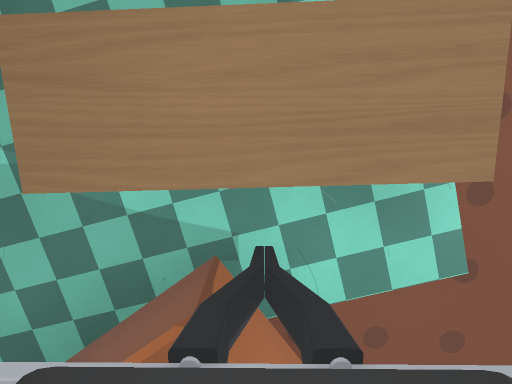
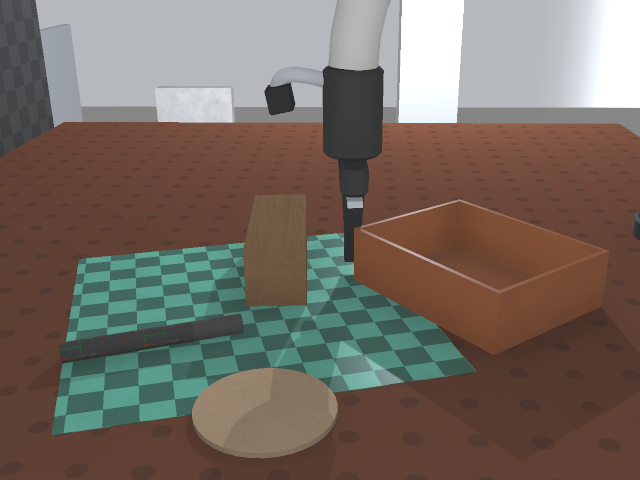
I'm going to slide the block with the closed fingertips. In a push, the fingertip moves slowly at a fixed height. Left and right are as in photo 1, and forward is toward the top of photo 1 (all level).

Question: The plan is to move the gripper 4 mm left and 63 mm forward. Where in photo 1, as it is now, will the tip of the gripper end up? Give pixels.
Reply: [255, 126]

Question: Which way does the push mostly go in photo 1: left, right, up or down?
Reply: up

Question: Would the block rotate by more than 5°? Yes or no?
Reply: No
